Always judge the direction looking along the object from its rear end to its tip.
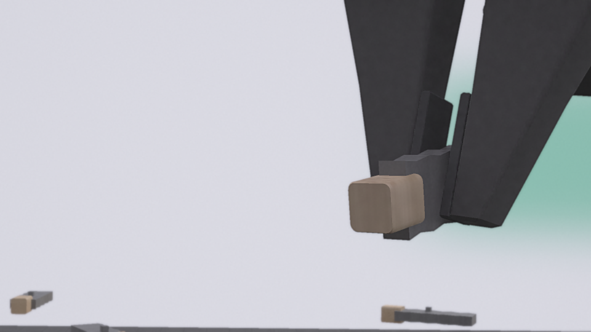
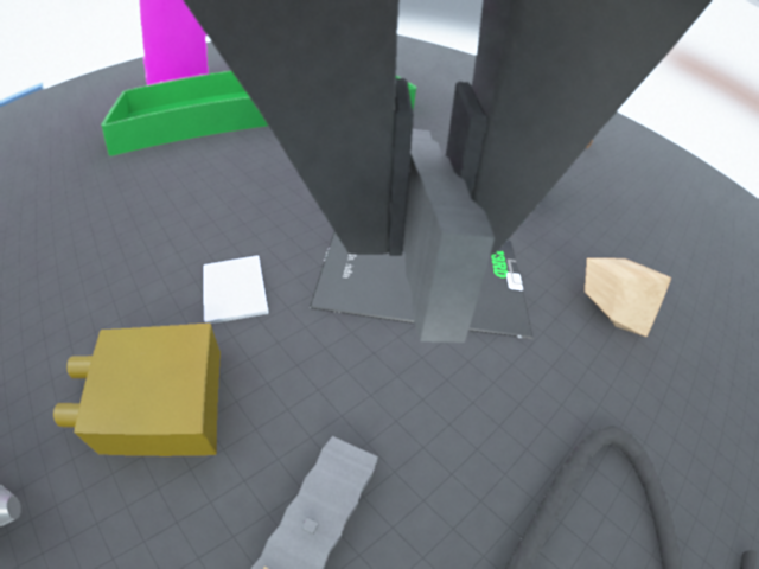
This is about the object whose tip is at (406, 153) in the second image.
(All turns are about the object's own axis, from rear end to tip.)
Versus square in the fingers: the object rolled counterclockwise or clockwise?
clockwise
